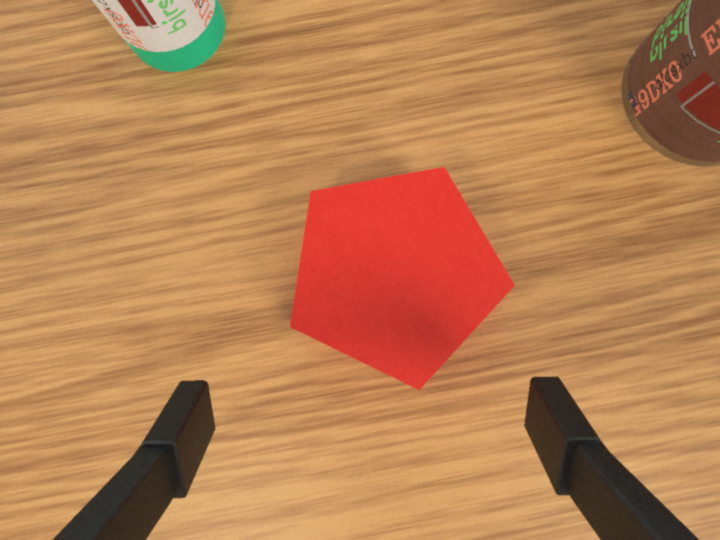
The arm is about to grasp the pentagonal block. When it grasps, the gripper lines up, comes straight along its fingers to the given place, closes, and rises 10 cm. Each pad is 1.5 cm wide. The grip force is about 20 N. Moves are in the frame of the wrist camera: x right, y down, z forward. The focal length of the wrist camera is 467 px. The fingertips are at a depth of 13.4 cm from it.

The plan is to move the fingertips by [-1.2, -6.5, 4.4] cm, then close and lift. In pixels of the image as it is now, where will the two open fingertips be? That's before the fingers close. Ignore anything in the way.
[218, 202] and [454, 198]

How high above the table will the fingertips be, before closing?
2.2 cm

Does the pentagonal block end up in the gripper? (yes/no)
no

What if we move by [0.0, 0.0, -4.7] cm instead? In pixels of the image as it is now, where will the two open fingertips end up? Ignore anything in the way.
[132, 479] and [618, 475]

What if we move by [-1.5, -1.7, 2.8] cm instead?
[193, 333] and [453, 330]

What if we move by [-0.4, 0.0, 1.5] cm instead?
[216, 391] and [498, 388]

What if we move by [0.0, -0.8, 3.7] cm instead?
[244, 353] and [490, 350]

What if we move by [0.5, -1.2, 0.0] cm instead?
[230, 362] and [545, 358]

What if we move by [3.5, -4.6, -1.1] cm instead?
[331, 241] and [675, 236]

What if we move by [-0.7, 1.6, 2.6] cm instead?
[216, 429] and [480, 426]

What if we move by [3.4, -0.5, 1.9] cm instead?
[335, 373] and [611, 370]
